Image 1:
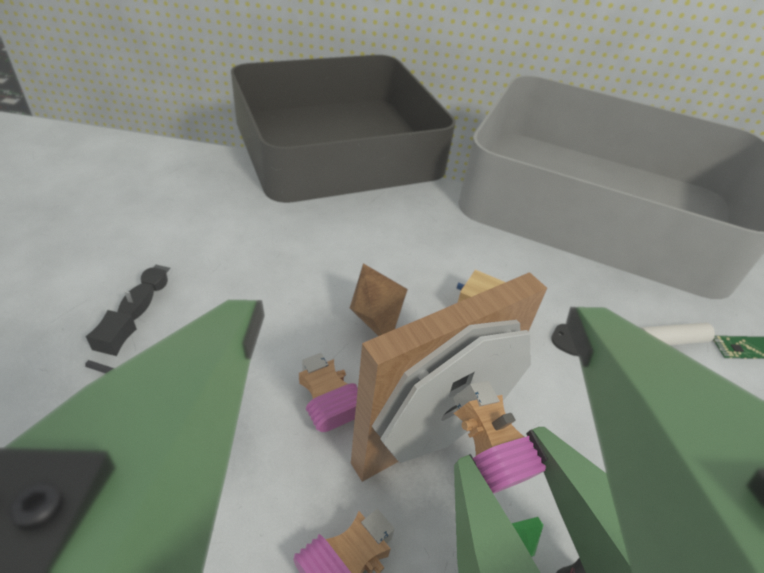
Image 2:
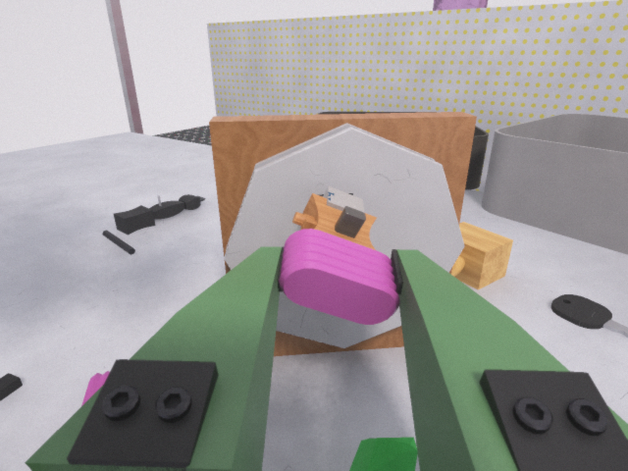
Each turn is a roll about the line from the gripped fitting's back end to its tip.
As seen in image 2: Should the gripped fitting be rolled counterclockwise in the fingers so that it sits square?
Yes
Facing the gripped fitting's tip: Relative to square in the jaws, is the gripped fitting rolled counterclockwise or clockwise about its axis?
Counterclockwise
